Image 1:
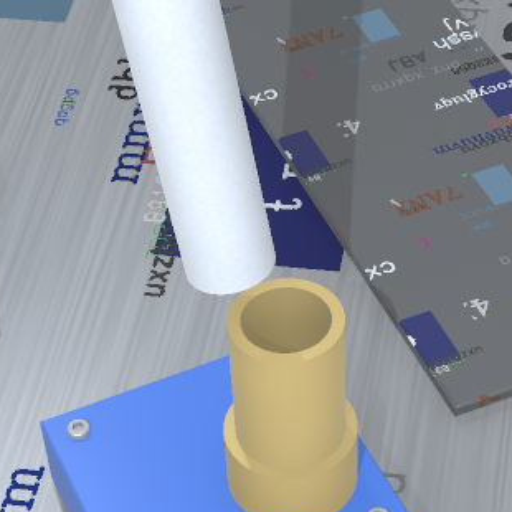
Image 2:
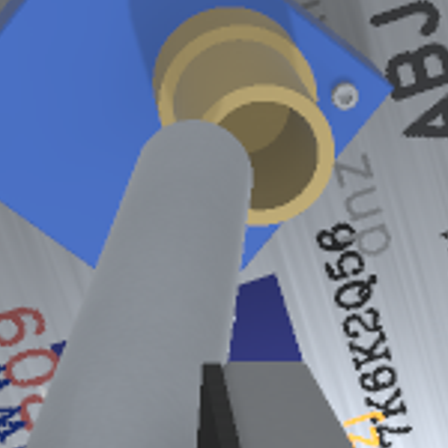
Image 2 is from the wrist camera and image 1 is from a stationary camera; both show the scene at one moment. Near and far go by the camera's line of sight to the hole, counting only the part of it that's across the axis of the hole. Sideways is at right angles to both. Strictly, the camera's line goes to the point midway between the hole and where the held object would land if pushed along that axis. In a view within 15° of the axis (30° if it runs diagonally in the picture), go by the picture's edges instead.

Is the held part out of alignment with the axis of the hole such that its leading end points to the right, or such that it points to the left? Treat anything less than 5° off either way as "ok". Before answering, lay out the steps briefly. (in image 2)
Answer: Leading end at [193, 176]
50 mm back along its center line: [152, 335]
If it were straight, that would be at [243, 343]
The difference has a component of 82.2 px to the left
At about 11.12 px/mm, that's 82.2 / 11.12 = 7.4 mm
Its rear end leans asin(7.4 / 50) = 9° that way, so its leading end points to the right
Answer: right
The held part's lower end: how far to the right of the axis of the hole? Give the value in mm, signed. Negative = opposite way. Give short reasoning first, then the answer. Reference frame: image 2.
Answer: Leading end at [193, 176], hole at [262, 156]
Gap along the axis ≈ 7.9 mm
Pushed straight in, it lands at [188, 157]
Its miss has a component of 69.7 px to the left
Scale that way ≈ 8.06 px/mm
Offset = 69.7 / 8.06 = 8.6 mm
Answer: -8.6
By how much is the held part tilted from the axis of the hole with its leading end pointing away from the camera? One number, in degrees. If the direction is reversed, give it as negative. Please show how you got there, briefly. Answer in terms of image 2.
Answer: Leading end at [193, 176]
50 mm back along its center line: [152, 335]
If it were straight, that would be at [243, 343]
The difference has a component of 35.6 px nearer to the camera
At about 10.12 px/mm, that's 35.6 / 10.12 = 3.5 mm
Its rear end leans asin(3.5 / 50) = 4° that way, so its leading end points further from the camera
Answer: 4
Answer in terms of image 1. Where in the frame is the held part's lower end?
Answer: [230, 264]
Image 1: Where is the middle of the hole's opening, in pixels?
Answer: [285, 319]
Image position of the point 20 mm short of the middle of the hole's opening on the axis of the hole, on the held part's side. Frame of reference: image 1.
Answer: [281, 223]
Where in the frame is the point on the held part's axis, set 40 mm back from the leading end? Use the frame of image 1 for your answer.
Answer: [174, 36]
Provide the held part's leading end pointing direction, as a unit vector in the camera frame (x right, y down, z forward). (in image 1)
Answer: [0.18, 0.68, 0.71]
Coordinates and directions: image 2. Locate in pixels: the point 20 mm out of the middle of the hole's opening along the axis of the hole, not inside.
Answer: [285, 207]
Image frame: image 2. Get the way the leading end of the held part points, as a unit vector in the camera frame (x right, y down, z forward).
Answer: [0.15, -0.20, 0.97]
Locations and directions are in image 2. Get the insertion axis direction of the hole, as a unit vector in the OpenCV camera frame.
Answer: [-0.01, -0.21, 0.98]
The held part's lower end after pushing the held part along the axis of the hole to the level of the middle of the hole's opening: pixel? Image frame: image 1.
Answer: [233, 301]
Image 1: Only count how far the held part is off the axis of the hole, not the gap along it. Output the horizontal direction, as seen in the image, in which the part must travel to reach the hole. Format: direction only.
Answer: right
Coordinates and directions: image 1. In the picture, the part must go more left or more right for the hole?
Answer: More right
